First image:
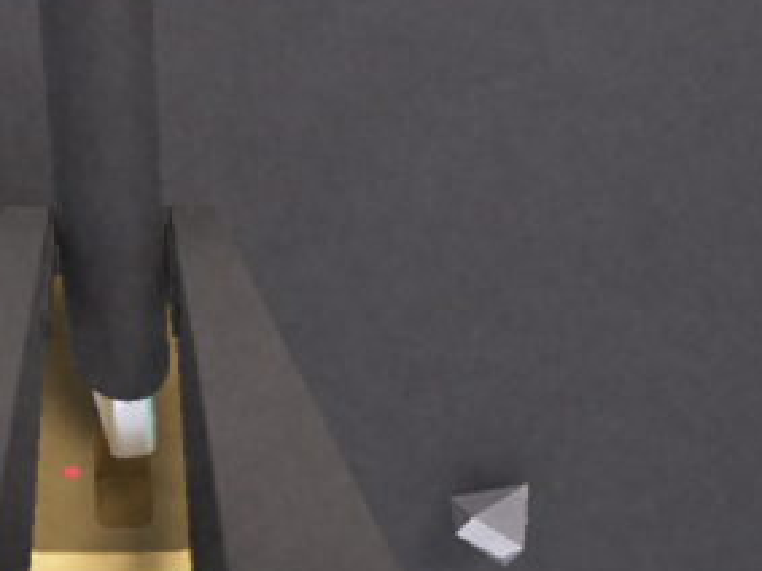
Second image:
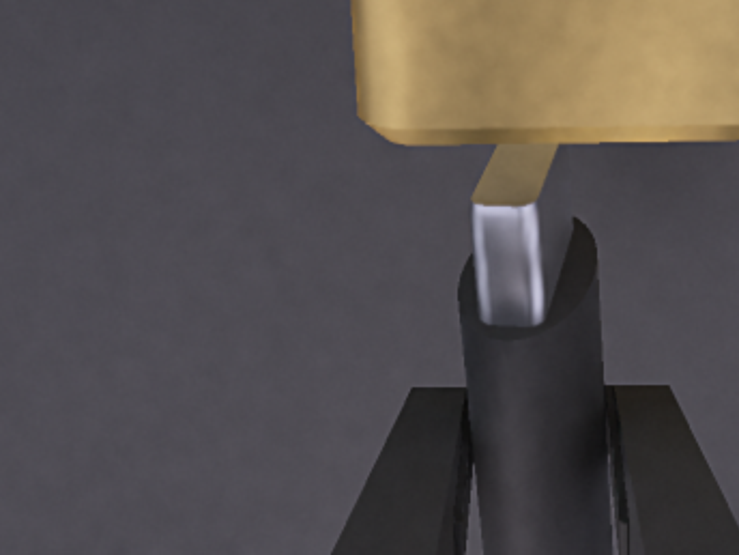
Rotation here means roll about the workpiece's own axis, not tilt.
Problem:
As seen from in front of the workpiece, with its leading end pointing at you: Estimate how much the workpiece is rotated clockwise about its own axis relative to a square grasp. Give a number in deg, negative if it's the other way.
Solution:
+11
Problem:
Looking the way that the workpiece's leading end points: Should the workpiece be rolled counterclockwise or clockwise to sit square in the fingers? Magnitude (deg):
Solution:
Clockwise, 11 degrees
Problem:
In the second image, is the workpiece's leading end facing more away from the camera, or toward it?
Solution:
Toward
